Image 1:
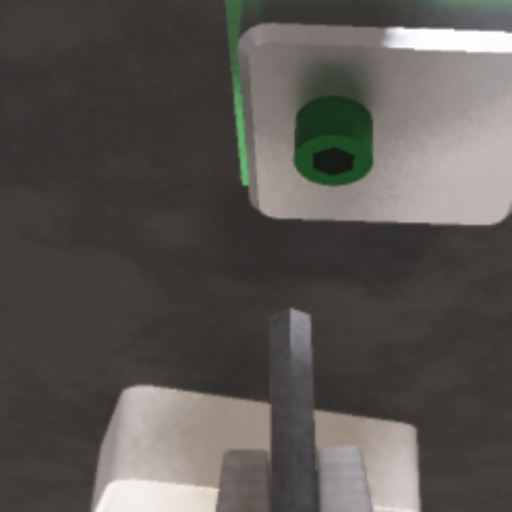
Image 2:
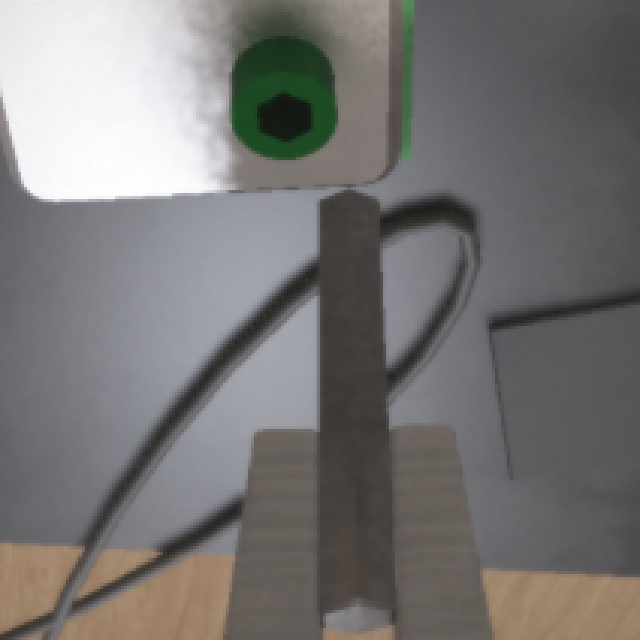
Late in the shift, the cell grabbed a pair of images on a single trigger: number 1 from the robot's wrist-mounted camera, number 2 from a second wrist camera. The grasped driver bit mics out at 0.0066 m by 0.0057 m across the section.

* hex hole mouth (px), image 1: [333, 161]
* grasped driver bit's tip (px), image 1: [290, 320]
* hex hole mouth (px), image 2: [284, 117]
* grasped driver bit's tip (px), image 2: [349, 207]
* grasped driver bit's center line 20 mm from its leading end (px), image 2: [353, 390]
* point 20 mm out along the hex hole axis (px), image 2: [290, 232]
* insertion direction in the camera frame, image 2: [-0.12, -0.64, 0.76]
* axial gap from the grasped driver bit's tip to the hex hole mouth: 24 mm
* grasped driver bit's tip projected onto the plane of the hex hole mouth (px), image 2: [334, 70]
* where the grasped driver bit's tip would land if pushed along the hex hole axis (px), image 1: [295, 184]
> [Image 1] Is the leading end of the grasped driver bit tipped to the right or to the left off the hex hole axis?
left
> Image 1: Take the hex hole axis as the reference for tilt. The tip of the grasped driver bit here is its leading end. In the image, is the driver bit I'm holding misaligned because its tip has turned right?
No
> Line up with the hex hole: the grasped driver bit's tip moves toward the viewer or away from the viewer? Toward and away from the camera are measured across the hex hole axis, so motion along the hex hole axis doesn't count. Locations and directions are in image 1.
toward
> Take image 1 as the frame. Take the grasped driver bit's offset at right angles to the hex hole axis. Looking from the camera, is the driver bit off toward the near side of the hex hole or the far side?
Far side
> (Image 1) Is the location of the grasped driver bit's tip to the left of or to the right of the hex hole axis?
left
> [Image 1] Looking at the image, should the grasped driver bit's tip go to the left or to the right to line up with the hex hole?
right
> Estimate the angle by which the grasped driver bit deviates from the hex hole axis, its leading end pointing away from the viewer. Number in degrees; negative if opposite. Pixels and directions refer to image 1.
+11
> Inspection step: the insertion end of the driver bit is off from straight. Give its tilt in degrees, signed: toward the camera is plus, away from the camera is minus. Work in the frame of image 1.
-11°
